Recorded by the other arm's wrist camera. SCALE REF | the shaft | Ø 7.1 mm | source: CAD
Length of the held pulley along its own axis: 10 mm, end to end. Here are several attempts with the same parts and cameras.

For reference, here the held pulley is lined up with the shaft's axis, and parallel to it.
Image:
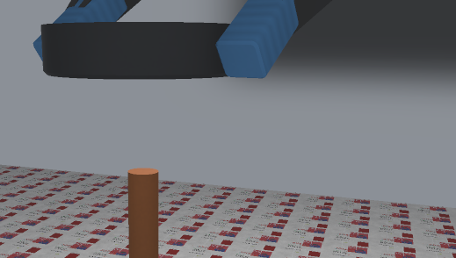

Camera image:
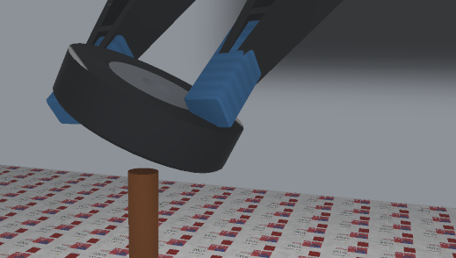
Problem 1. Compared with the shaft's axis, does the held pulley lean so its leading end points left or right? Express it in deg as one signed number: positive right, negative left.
-24
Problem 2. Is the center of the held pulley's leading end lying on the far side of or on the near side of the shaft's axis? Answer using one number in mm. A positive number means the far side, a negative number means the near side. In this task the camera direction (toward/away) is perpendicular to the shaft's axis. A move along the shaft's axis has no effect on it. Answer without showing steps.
3
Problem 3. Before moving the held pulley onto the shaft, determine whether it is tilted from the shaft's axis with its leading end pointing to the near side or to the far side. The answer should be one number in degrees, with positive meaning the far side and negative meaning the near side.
9

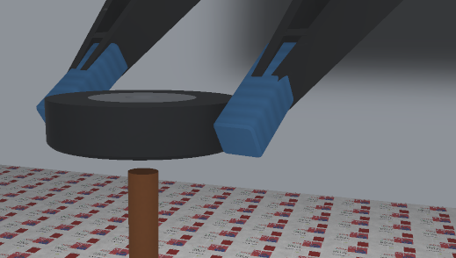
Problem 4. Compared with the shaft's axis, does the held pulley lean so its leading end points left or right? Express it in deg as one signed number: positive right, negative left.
0
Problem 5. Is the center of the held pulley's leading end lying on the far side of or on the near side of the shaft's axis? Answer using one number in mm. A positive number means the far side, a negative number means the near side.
0
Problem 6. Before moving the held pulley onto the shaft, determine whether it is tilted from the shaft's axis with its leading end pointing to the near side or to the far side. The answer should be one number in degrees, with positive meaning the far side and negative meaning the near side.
0

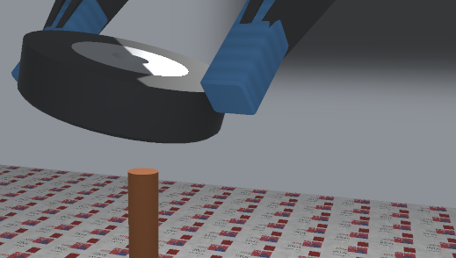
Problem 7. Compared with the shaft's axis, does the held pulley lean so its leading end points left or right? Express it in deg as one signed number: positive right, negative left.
-12
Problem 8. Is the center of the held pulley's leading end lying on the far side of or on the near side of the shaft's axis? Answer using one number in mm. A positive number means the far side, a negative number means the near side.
-7
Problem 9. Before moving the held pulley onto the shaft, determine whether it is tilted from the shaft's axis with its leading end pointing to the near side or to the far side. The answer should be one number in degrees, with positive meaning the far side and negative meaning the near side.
10

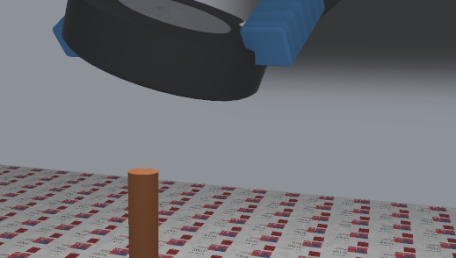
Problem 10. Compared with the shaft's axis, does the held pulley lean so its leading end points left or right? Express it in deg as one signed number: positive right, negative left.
-15
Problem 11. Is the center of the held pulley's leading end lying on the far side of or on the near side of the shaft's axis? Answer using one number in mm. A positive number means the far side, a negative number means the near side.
-4
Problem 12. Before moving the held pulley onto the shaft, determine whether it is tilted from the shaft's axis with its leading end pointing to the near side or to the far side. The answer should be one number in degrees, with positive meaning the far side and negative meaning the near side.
15

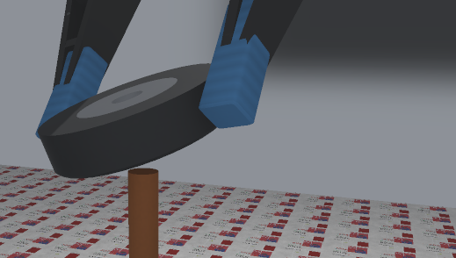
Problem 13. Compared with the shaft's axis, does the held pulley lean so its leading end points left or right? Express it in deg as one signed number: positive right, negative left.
19
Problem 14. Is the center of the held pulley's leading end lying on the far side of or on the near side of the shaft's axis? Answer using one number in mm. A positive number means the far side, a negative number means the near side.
3
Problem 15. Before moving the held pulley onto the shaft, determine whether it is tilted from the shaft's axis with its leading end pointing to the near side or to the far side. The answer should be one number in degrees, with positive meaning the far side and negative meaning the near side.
5

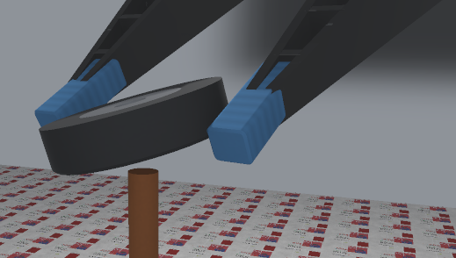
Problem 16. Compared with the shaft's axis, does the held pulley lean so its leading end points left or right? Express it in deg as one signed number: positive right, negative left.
15
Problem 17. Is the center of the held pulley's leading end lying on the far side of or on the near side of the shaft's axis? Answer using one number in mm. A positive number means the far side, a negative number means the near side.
2
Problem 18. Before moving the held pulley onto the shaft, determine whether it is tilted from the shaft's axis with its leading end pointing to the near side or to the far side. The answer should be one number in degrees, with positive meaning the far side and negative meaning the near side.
-1
